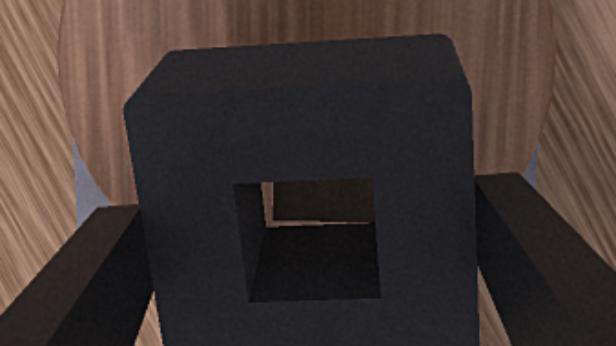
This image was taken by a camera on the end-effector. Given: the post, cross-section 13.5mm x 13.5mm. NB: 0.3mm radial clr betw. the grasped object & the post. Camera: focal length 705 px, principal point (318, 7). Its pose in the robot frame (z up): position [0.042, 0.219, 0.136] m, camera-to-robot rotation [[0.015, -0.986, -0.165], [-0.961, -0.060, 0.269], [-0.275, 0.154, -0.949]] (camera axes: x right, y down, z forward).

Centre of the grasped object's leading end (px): (317, 173)
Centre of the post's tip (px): (325, 172)
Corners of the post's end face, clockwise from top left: (273, 121), (379, 122), (376, 222), (272, 221)
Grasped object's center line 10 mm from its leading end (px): (311, 218)
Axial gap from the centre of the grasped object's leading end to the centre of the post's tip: 4 mm
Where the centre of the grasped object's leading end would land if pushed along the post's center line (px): (316, 162)
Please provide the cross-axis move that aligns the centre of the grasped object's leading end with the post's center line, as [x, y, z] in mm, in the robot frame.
[-1.3, -1.1, -0.3]
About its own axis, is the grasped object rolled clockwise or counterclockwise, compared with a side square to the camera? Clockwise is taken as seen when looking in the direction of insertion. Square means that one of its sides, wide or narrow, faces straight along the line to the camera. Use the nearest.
Counterclockwise
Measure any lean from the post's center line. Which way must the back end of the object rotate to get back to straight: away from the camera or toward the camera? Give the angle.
Toward the camera, 6°
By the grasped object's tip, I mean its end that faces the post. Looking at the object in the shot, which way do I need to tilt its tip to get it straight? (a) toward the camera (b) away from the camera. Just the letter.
b
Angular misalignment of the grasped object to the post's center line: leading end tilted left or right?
Right
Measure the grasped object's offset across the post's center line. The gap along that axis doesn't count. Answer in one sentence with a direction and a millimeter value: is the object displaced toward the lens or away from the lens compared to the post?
It is displaced 1 mm toward the lens.
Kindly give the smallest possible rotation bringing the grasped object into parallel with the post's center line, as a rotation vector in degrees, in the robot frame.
[4, 6, 2]
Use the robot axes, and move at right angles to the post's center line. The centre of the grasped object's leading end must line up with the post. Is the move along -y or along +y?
-y
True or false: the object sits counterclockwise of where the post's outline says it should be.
True.
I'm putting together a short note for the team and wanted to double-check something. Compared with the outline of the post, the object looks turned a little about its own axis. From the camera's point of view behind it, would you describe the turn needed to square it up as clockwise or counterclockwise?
Clockwise
